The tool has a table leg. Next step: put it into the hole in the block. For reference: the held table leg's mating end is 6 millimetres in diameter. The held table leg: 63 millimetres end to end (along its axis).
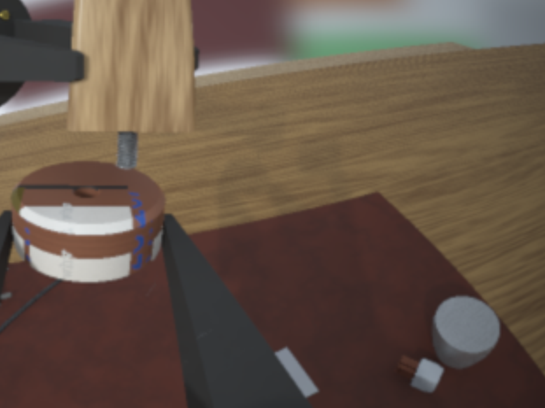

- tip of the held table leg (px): (126, 165)
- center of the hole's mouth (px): (86, 191)
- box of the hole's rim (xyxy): [74, 186, 98, 196]
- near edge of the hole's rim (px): (85, 196)
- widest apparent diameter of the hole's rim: 24 px
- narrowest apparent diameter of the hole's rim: 11 px
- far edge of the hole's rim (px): (86, 186)
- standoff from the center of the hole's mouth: 4.6 mm
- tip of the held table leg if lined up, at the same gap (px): (86, 176)
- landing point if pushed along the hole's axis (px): (126, 180)

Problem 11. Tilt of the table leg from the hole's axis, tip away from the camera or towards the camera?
towards

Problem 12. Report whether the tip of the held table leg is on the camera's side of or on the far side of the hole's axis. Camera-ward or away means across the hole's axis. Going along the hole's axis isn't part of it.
far side
